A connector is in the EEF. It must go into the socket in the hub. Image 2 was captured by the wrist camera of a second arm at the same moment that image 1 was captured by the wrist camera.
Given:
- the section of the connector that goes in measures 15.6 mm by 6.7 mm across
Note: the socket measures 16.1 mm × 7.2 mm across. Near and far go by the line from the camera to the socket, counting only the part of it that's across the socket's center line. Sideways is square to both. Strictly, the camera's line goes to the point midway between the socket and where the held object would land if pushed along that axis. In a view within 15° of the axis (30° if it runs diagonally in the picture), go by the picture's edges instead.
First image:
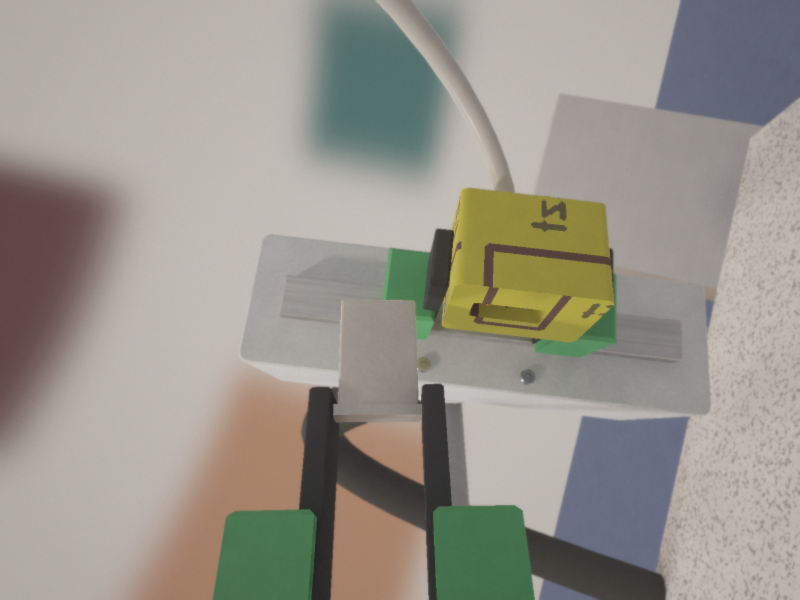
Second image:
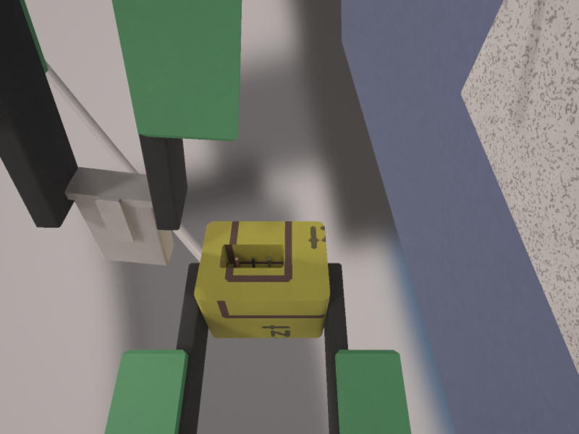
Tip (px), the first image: [378, 305]
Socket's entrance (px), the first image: [507, 313]
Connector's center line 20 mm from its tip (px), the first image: [378, 397]
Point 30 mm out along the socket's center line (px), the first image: [504, 456]
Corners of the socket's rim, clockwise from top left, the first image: [473, 302], [549, 311], [539, 323], [467, 315]
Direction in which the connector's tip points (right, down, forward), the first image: [-0.02, -0.91, 0.42]
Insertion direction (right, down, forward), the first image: [0.11, -0.90, 0.42]
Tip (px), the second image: [139, 251]
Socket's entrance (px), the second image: [252, 255]
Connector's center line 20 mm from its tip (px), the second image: [120, 198]
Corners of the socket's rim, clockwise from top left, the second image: [222, 244], [284, 244], [283, 267], [219, 267]
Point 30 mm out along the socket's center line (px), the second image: [239, 168]
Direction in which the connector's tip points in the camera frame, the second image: [-0.13, 0.63, 0.76]
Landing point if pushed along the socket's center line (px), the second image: [142, 255]
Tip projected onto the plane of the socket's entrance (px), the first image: [379, 298]

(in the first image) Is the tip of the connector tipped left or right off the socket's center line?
Left

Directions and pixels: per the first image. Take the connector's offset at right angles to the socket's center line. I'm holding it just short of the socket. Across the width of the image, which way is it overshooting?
To the left.

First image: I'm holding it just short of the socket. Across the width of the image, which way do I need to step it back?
To the right.

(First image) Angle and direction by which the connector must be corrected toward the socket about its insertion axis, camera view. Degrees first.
2° counterclockwise

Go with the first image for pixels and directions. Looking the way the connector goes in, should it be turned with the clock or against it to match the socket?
Against it

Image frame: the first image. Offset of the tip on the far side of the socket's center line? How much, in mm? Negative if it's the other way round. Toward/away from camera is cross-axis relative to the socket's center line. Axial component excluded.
-3

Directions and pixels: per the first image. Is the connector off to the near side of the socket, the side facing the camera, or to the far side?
near

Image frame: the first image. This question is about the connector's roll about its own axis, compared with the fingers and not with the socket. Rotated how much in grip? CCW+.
-6°

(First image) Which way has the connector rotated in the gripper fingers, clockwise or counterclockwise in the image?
Clockwise

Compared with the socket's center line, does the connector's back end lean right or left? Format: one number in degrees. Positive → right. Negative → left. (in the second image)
7

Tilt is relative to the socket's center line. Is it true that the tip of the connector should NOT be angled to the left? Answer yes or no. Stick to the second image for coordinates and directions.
yes

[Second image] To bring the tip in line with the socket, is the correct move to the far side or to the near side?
Near side

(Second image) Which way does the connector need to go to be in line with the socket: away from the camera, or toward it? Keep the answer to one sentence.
It needs to go toward the camera.
